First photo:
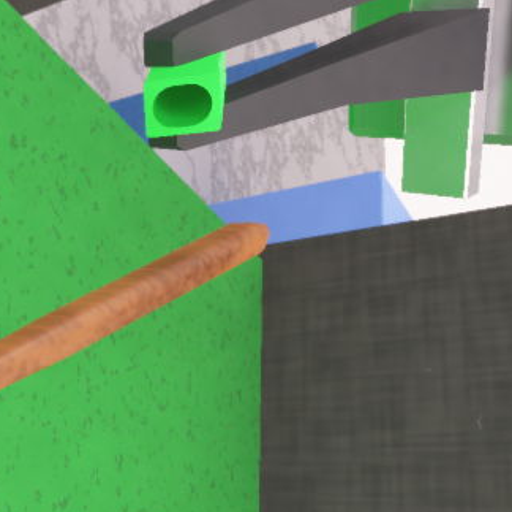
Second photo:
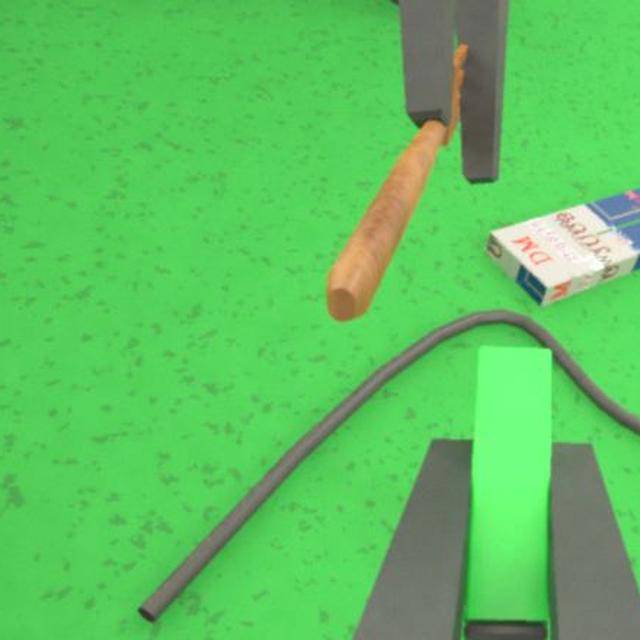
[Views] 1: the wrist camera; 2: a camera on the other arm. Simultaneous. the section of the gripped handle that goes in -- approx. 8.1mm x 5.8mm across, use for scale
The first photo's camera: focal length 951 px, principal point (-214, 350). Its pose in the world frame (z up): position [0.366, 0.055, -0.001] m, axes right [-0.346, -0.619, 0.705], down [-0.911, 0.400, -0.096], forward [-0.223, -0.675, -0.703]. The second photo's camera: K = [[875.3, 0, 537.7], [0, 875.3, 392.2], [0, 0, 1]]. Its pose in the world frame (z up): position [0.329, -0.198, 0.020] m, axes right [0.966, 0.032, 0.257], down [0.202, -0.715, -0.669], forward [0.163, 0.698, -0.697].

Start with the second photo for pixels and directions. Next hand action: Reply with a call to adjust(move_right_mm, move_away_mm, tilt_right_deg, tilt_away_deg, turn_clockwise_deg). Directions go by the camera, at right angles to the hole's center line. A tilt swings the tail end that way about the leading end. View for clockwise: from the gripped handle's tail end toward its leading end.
adjust(23.5, 8.4, -6, -29, 6)

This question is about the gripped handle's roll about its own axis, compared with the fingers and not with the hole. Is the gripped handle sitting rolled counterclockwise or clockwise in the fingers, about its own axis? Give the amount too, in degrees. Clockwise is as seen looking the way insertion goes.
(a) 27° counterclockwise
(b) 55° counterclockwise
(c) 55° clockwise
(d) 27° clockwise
a

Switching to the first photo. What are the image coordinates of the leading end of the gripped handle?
(255, 232)

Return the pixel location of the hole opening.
(182, 106)

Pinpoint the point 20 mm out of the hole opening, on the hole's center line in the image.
(174, 136)

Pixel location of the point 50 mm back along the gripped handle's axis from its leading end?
(67, 330)

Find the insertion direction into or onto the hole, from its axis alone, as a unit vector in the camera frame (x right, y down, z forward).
[0.39, -0.44, 0.81]

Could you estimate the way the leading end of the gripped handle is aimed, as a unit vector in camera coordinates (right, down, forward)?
[0.79, -0.34, 0.50]

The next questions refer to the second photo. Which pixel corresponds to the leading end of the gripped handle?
(341, 305)

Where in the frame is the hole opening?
(514, 370)

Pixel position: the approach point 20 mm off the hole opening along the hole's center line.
(518, 255)

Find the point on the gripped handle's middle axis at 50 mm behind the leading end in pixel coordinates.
(406, 183)

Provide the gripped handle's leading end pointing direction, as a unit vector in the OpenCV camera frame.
[-0.04, 0.52, -0.86]

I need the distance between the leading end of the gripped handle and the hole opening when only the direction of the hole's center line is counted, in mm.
2 mm

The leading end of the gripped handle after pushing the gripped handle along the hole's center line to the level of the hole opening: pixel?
(338, 320)

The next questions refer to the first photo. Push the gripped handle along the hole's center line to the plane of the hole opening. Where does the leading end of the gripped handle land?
(255, 227)
